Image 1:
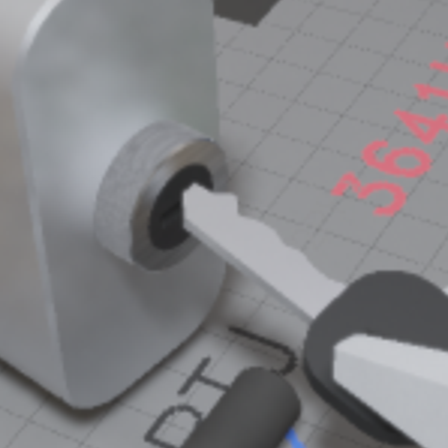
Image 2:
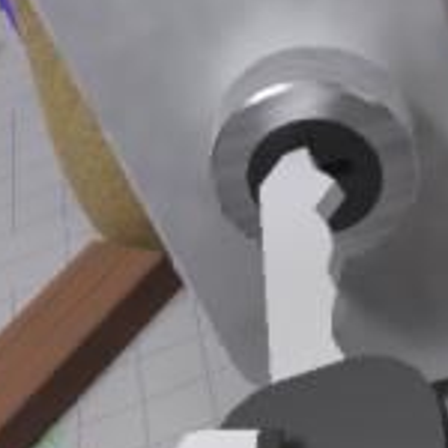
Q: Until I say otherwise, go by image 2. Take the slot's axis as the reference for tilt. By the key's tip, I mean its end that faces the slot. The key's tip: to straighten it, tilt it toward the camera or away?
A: Away, by 13°.
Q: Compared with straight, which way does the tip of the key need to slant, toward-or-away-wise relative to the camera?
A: Away from the camera
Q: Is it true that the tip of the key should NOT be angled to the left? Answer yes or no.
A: yes
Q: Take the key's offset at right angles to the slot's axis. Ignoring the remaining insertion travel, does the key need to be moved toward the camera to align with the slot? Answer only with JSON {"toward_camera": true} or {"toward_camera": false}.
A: {"toward_camera": false}
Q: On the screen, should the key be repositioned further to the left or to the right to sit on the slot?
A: It should be repositioned further to the right.
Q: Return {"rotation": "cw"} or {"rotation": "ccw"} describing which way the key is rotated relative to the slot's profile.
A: {"rotation": "ccw"}
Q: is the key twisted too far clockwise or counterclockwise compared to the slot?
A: counterclockwise
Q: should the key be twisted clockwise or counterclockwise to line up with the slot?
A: clockwise
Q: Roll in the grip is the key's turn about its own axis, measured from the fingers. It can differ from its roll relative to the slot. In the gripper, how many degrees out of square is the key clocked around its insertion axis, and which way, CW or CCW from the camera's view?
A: 23° CCW
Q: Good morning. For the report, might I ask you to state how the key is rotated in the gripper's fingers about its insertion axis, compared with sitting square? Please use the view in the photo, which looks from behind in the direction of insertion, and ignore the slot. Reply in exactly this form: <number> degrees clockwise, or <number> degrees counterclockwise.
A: 23 degrees counterclockwise
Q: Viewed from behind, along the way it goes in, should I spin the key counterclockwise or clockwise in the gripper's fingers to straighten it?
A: clockwise
